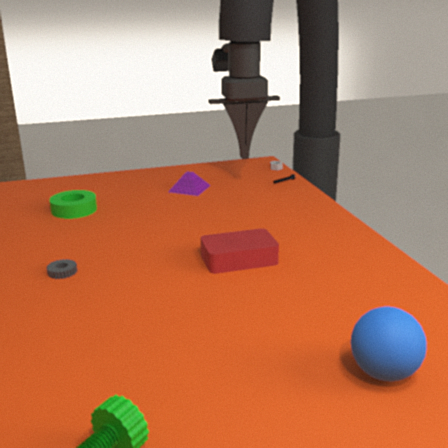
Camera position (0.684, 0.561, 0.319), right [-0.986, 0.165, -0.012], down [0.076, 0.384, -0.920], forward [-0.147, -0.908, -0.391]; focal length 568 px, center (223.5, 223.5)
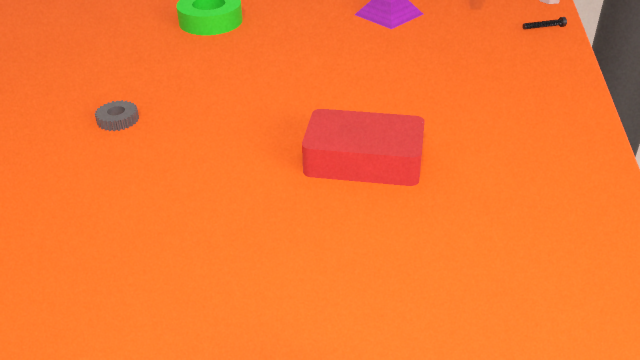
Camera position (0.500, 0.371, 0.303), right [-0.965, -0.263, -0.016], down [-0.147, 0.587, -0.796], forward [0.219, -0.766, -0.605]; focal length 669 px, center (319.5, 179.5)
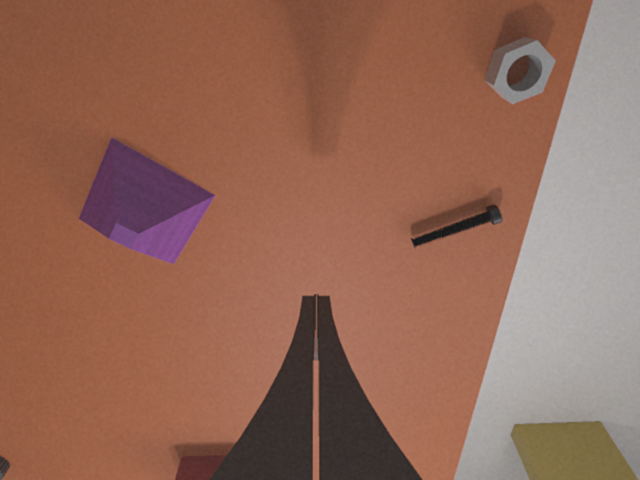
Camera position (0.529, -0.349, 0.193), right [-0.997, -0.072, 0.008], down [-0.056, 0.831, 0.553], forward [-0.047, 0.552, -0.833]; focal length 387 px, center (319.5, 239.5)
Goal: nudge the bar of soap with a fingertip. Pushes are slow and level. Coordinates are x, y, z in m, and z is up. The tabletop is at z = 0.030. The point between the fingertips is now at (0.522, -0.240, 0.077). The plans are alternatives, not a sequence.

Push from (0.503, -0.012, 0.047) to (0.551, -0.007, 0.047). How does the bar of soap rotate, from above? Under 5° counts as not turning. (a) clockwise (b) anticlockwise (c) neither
c

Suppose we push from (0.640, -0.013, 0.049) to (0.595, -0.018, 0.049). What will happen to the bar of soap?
It slides, and turns clockwise by about 10° (seen from above).

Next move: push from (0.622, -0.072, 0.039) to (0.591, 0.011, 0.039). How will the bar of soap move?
It slides, and turns counterclockwise by about 40° (seen from above).

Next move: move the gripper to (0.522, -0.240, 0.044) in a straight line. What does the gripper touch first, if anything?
Nothing

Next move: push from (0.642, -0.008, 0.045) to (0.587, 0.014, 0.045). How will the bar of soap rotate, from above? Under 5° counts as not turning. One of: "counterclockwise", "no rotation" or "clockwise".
counterclockwise

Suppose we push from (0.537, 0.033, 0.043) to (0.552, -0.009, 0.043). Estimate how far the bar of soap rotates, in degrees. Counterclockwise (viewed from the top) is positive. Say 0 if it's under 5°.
31

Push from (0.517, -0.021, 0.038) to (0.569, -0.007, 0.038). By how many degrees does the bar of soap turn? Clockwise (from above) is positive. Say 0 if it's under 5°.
0

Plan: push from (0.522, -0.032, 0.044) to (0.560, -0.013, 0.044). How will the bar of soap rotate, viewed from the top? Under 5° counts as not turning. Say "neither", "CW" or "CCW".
neither

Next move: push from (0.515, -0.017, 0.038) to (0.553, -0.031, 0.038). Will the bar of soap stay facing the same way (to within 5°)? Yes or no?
No
